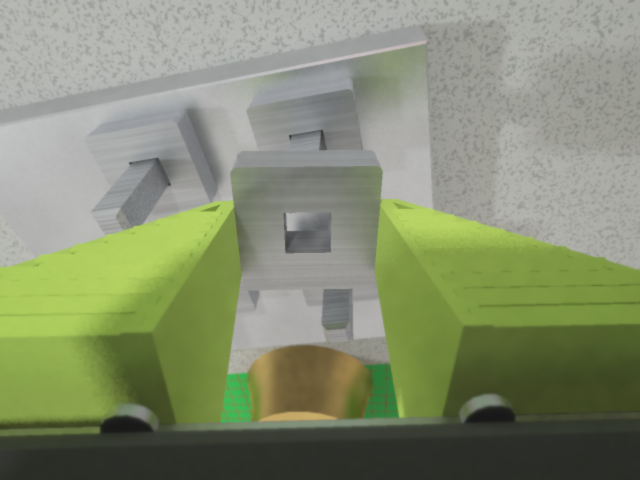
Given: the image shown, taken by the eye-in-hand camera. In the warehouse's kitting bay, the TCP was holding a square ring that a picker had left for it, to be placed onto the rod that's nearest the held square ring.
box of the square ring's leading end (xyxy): [236, 149, 376, 266]
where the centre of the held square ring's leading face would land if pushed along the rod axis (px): (308, 202)
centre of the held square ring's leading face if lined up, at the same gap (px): (299, 209)
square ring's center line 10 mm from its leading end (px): (307, 233)
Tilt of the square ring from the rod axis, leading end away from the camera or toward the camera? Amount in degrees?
away, 8°
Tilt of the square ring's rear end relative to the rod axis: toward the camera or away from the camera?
toward
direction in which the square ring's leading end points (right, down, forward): [-0.03, -0.51, 0.86]
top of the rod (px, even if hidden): (301, 200)
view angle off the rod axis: 33°
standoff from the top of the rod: 4.3 mm
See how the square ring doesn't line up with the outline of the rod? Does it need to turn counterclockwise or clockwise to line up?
counterclockwise
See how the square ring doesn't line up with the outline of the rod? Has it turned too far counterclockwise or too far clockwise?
clockwise
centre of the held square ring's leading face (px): (307, 212)
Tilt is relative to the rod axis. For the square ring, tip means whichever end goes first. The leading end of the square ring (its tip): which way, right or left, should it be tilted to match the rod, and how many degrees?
Right, 4°
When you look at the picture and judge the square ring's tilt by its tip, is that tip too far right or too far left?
The tip is too far left.
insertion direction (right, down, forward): [0.05, -0.62, 0.79]
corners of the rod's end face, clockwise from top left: (286, 191), (310, 188), (315, 208), (292, 211)
